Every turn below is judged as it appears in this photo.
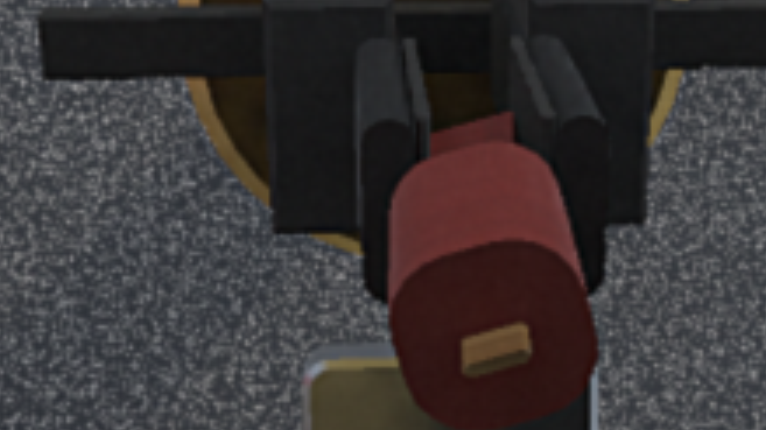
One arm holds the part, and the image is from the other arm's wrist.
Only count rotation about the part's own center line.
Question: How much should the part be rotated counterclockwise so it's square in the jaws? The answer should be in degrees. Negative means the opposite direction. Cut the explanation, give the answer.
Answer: -16.4

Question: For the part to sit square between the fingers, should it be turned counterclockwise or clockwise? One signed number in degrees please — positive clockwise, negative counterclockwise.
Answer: +16.4
